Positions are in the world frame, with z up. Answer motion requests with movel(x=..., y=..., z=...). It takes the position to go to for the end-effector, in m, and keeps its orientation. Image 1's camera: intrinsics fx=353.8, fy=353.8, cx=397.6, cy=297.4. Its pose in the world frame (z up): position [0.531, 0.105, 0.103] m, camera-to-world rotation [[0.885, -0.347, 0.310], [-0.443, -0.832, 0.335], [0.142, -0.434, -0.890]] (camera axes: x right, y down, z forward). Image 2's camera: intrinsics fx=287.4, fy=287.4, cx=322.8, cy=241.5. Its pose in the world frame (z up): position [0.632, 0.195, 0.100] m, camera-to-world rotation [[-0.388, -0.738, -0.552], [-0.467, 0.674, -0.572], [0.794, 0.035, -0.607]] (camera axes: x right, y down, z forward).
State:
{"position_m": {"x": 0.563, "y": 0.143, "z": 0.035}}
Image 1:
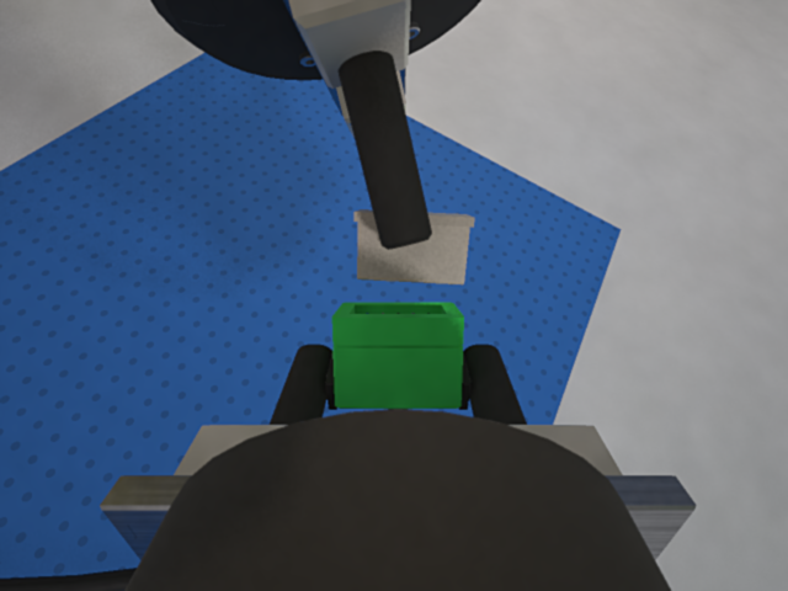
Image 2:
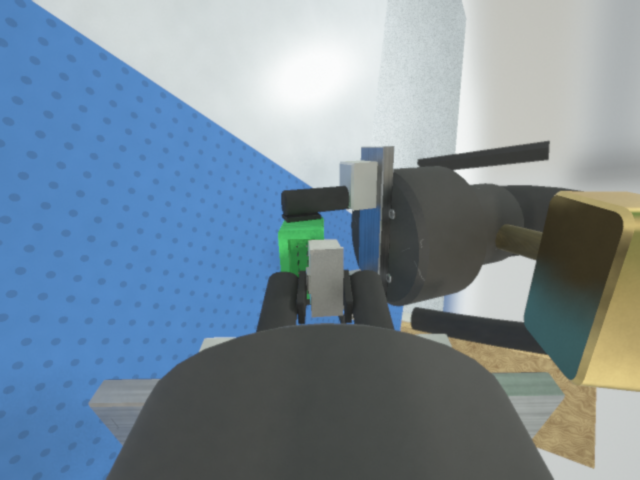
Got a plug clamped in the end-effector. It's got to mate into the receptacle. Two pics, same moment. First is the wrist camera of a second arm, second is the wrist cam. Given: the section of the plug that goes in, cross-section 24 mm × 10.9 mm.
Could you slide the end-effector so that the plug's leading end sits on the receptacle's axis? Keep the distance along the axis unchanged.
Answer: movel(x=0.564, y=0.148, z=0.028)
